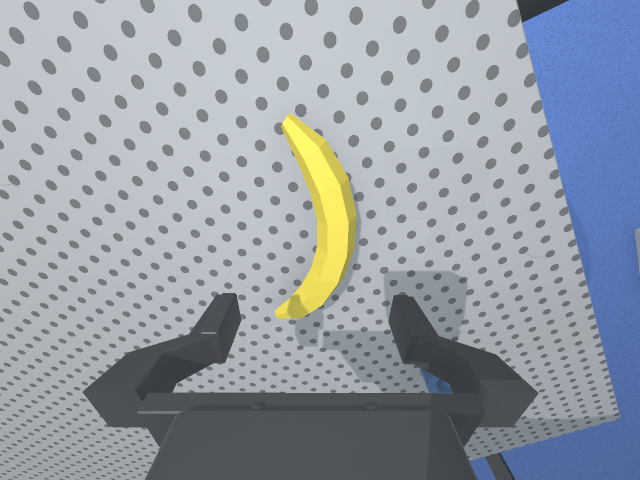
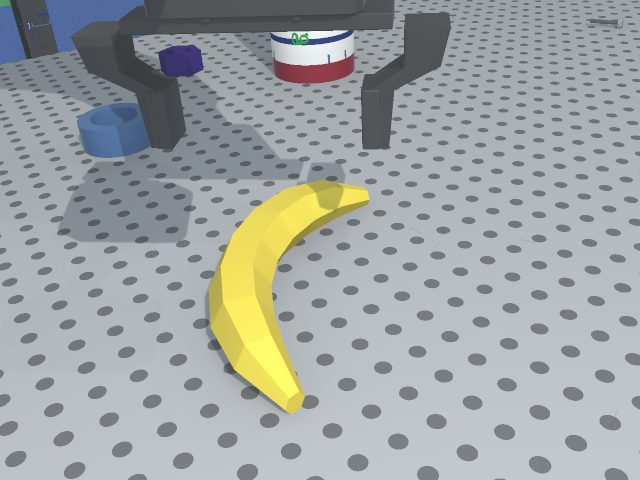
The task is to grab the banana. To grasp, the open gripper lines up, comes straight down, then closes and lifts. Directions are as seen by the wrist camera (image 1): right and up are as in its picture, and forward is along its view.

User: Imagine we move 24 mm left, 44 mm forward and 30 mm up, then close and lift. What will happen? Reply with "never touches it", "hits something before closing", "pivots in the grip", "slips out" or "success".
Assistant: hits something before closing

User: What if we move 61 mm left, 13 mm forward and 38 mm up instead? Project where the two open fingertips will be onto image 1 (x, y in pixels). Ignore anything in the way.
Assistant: (141, 234) and (279, 236)

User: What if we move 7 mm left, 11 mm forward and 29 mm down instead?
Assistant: (233, 352) and (371, 353)
